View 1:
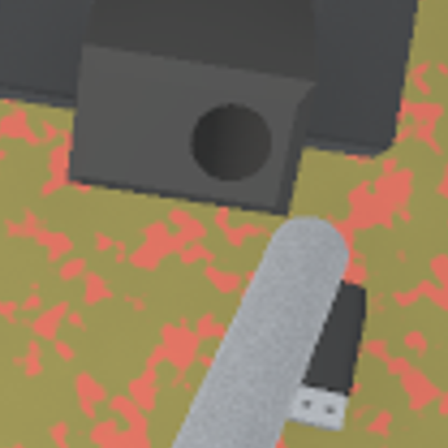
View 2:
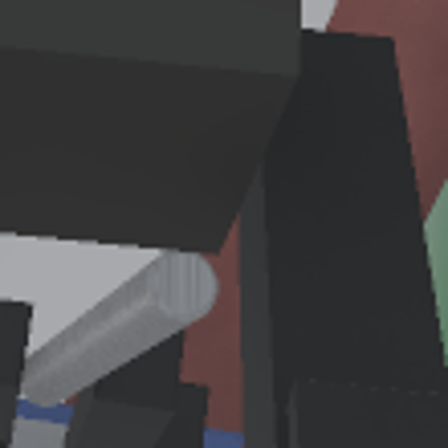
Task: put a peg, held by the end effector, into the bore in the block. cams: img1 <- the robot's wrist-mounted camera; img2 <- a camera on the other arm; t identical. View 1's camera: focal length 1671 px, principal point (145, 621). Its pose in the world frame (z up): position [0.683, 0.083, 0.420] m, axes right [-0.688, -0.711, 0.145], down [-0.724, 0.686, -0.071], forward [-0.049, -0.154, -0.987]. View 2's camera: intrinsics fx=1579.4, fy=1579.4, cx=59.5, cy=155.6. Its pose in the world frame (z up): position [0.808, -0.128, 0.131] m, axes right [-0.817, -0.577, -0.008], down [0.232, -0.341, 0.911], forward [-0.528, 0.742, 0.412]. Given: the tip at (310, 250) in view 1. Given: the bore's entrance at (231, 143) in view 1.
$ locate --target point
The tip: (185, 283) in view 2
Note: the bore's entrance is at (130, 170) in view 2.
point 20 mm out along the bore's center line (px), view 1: (229, 211)
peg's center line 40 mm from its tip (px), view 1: (233, 426)
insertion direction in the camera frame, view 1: [0.05, -0.65, 0.76]
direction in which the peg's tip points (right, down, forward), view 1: [0.27, -0.62, 0.74]
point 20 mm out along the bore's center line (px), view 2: (118, 224)
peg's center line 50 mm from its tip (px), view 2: (84, 351)
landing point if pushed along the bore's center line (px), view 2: (215, 204)
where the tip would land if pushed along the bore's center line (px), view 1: (305, 134)
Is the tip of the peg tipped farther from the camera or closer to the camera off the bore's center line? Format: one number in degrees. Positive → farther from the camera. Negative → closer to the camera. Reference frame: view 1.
1
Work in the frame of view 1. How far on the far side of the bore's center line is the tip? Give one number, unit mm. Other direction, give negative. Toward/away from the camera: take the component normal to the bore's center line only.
-1.0
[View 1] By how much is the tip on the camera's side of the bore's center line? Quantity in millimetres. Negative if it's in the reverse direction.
1.0
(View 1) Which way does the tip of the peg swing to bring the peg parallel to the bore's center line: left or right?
left
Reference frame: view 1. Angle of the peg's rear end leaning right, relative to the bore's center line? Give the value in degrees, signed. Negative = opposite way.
-13
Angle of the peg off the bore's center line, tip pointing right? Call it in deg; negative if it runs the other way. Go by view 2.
13
